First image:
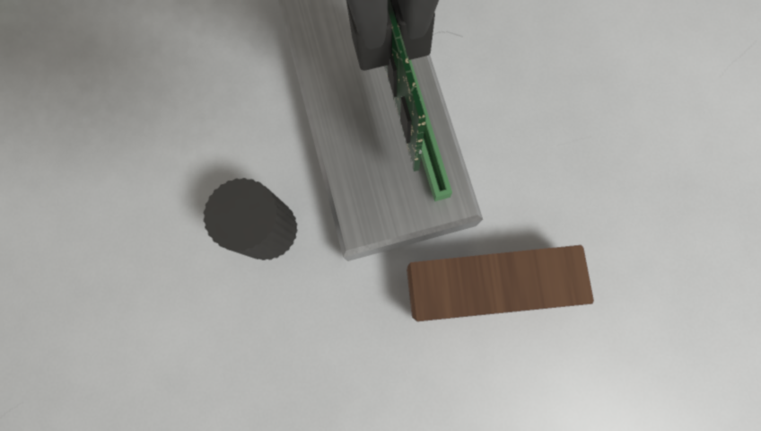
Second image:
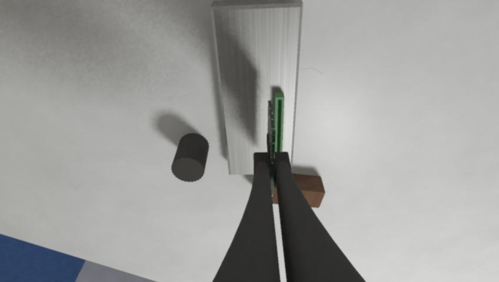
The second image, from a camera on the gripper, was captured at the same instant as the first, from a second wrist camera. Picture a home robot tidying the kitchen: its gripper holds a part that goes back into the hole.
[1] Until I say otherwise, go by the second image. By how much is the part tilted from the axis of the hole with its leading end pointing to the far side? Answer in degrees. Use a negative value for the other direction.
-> 2.9

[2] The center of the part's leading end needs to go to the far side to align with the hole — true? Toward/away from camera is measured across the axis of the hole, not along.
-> yes

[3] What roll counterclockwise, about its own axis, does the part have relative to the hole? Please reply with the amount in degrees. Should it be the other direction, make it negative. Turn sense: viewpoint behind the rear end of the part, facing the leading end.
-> -1.2
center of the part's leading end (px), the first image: x=392, y=88
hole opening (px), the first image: x=418, y=109
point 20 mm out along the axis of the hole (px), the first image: x=421, y=78
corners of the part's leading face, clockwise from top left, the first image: x=369, y=16, x=374, y=15, x=418, y=168, x=412, y=169
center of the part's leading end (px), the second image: x=268, y=141
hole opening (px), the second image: x=278, y=137
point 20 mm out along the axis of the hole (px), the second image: x=281, y=158
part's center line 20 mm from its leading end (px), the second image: x=270, y=162
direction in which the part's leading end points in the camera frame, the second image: [-0.01, -0.56, 0.83]
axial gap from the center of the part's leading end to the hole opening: 9.5 mm
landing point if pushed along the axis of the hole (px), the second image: x=267, y=132
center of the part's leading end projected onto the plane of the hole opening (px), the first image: x=393, y=102

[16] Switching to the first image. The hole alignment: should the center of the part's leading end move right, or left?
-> right

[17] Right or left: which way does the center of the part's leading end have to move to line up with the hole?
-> right

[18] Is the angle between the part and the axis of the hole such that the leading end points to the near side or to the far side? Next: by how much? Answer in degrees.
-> 3.1° to the near side
